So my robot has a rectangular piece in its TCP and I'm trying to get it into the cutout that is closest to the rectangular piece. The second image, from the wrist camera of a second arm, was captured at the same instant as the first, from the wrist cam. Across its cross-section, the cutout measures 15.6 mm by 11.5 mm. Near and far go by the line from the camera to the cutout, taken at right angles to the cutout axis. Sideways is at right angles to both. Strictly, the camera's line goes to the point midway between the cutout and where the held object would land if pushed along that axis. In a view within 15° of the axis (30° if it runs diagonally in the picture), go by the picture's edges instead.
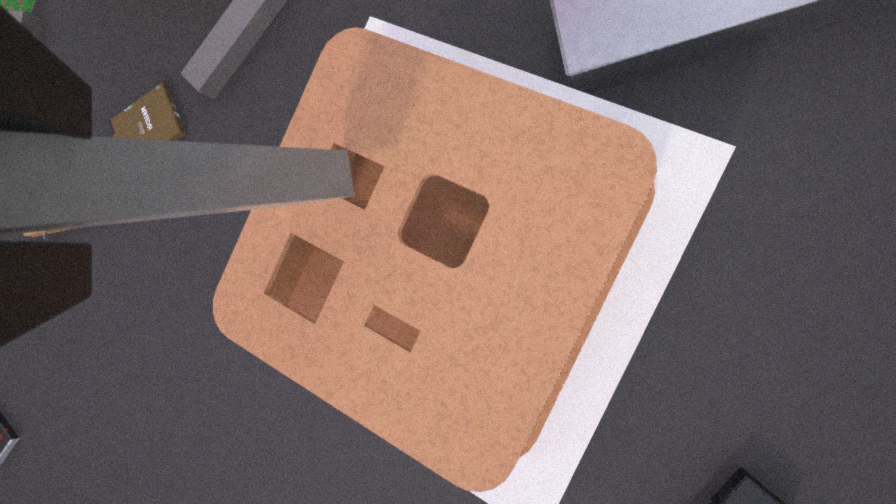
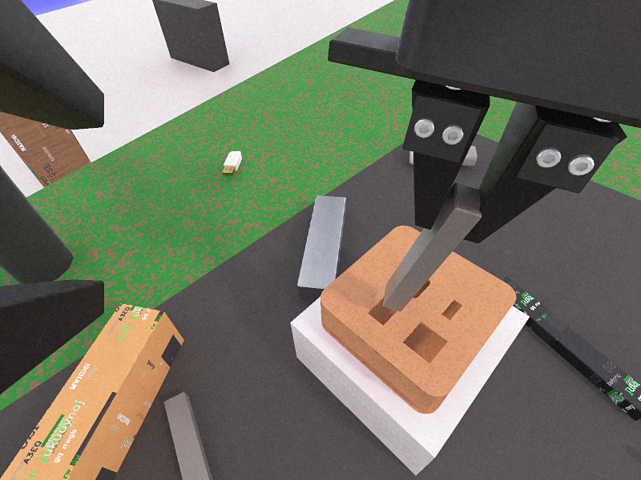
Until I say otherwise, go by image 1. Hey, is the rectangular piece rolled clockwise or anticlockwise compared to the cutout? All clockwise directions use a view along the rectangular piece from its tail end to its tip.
anticlockwise
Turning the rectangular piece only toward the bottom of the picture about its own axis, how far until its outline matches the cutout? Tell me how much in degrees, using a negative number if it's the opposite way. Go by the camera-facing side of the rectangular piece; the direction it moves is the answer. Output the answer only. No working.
+31
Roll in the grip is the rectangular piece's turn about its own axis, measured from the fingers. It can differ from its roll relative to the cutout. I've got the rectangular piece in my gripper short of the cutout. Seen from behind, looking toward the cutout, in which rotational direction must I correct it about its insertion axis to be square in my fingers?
Clockwise
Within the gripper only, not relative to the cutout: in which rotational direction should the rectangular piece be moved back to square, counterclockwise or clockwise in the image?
Clockwise
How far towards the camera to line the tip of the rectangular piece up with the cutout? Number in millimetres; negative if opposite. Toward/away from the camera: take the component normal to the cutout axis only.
-2.2
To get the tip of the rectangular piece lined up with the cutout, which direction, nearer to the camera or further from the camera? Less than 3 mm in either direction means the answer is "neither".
neither
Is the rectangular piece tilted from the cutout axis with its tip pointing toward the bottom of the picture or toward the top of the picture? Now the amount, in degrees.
12 degrees up
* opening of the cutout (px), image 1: (348, 175)
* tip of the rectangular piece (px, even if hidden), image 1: (325, 178)
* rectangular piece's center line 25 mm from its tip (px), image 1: (249, 180)
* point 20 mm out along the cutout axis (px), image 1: (302, 155)
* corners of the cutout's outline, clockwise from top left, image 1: (333, 142), (384, 166), (364, 210), (314, 185)
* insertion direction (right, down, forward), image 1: [0.32, 0.09, 0.94]
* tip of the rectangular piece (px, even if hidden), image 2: (392, 298)
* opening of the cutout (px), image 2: (383, 310)
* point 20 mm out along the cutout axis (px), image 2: (387, 290)
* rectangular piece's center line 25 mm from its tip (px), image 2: (410, 275)
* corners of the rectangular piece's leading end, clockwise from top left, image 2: (386, 285), (401, 290), (399, 311), (383, 306)
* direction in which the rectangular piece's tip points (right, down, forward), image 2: [-0.17, 0.58, 0.80]
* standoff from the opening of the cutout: 12.6 mm
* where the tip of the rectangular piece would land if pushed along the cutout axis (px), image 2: (389, 310)
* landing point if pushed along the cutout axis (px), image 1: (352, 189)
